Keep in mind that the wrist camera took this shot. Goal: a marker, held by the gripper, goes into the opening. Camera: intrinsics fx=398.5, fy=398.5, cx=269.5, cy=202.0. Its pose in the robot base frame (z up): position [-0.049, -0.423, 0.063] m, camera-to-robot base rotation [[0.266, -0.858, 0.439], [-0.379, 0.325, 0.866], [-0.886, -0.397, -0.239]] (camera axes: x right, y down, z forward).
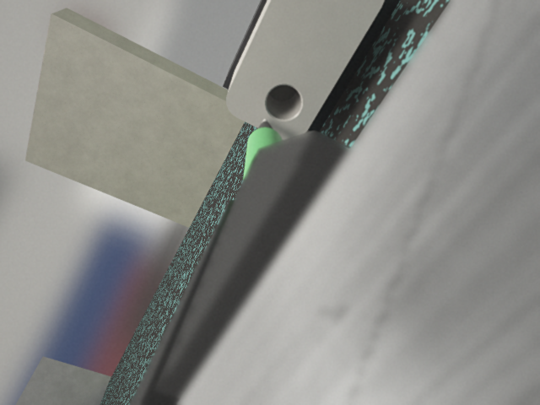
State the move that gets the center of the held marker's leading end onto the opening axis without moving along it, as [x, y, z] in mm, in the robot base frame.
[5.9, -8.5, -3.9]
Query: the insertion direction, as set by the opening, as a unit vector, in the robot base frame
[0.82, 0.57, 0.00]
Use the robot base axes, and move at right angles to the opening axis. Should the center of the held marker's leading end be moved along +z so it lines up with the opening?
no
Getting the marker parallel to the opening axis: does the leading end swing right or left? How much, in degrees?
right, 0.6°
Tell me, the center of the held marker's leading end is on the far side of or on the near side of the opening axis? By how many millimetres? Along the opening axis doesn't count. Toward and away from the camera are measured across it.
far side, 7.1 mm
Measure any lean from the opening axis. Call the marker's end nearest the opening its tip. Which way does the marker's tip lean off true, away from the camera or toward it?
Away
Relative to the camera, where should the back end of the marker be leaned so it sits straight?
Away from the camera
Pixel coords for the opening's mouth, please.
(283,103)
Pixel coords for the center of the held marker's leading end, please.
(265,120)
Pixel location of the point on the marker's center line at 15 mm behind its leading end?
(265,131)
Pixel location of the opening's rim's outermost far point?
(284,120)
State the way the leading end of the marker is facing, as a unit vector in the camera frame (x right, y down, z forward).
[-0.01, -0.48, 0.88]
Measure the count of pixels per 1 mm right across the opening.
2.3
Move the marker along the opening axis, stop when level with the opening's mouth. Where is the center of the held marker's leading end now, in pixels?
(265,119)
